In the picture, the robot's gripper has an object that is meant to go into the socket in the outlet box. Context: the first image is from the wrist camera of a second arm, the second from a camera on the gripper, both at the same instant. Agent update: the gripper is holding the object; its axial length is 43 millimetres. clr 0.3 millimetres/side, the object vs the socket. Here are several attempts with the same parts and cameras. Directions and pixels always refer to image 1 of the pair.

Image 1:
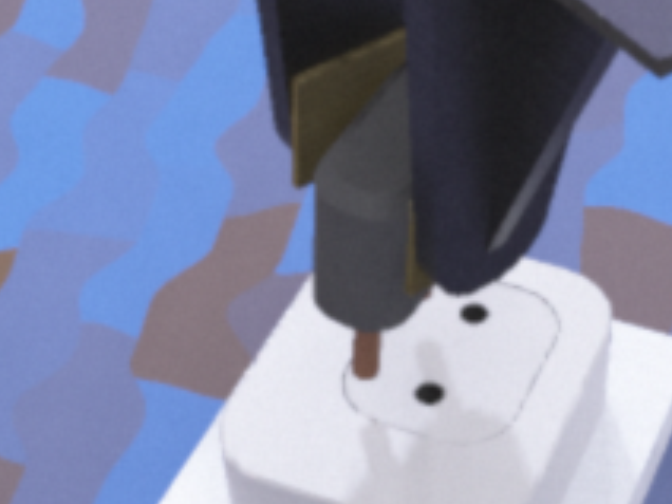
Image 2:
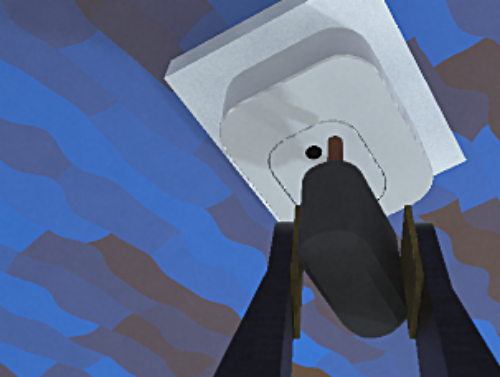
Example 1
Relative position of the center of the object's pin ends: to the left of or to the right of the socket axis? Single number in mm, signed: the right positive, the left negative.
-9.4

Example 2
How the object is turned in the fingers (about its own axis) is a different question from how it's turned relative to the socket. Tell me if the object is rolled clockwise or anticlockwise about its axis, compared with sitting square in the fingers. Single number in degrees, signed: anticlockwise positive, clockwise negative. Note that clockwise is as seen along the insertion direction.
+25

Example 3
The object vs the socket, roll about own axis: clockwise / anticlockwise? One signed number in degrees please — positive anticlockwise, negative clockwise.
-3

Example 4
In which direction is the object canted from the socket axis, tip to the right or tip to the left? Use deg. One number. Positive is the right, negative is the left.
-5

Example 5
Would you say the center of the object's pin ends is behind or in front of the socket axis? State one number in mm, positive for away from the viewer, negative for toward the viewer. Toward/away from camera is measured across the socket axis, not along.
-0.6

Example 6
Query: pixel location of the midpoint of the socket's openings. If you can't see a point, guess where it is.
(452, 352)

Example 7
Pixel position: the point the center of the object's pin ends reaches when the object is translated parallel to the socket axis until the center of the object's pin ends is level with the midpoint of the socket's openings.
(394, 357)

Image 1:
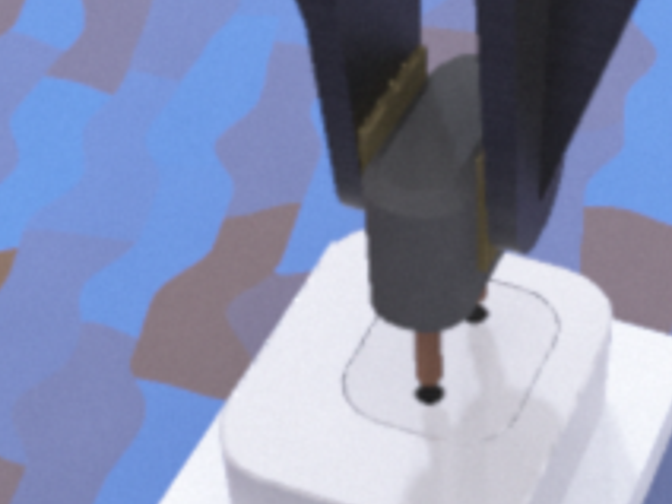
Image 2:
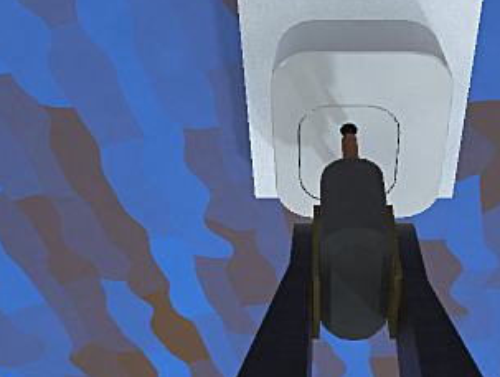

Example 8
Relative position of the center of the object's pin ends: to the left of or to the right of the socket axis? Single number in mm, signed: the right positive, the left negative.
0.0

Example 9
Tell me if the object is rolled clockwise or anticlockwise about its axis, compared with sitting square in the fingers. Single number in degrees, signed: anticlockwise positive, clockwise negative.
0

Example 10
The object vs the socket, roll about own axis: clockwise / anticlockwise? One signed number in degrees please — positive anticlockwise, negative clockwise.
0

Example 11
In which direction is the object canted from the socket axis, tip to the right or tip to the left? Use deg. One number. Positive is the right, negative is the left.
0

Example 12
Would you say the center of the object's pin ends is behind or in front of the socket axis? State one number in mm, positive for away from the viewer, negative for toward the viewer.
0.0

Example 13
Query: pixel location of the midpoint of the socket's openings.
(452, 352)

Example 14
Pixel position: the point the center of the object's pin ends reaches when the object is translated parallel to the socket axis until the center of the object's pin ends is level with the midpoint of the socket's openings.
(452, 352)

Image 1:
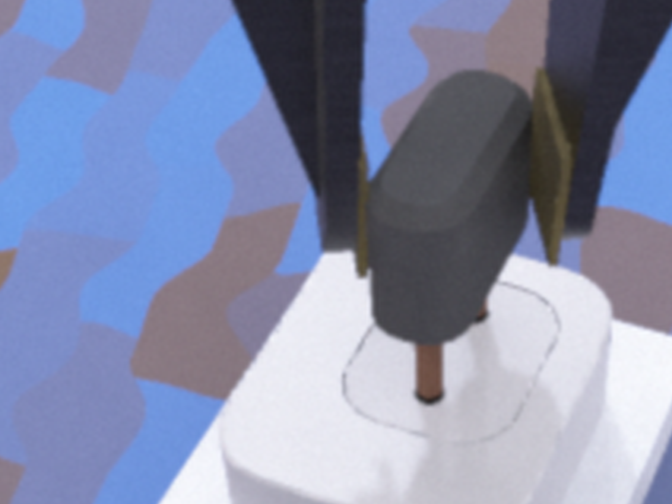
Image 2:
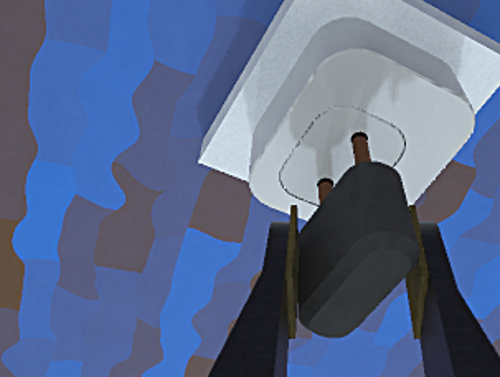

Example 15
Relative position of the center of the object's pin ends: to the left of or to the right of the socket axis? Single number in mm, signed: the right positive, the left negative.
0.0

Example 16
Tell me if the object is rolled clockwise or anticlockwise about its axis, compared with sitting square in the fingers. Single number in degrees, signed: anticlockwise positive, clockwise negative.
-31

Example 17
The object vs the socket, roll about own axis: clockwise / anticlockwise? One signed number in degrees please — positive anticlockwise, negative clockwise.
0

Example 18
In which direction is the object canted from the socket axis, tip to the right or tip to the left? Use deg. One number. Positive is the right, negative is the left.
0

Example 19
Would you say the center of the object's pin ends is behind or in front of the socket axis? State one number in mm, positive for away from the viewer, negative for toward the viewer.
+0.3

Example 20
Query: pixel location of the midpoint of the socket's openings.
(452, 352)

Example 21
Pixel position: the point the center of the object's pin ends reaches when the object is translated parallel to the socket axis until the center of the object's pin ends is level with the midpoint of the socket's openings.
(452, 351)

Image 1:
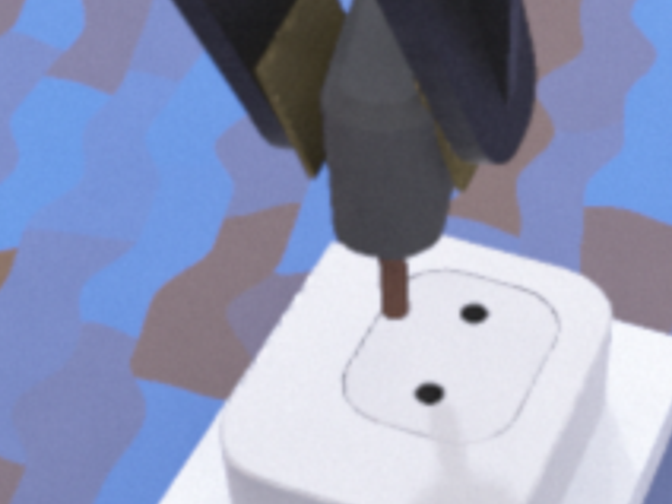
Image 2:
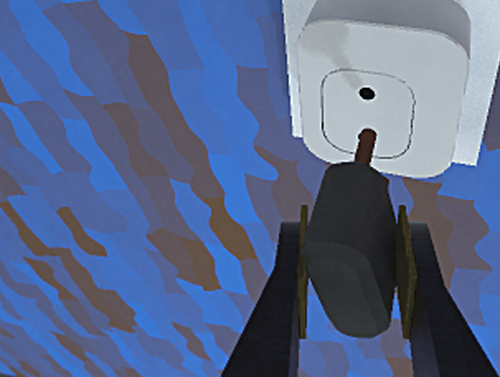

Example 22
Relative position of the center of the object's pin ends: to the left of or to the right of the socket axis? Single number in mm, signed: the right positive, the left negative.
-6.9

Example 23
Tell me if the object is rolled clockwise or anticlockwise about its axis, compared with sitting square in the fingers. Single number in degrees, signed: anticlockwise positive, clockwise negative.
+15

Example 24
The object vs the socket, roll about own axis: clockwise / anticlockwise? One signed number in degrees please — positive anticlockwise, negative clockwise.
+14

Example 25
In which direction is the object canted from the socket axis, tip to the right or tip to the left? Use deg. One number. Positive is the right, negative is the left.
0

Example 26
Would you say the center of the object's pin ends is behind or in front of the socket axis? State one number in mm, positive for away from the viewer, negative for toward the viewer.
-0.2

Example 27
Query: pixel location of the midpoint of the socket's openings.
(452, 352)

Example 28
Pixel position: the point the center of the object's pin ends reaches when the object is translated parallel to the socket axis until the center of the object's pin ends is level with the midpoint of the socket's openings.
(409, 354)
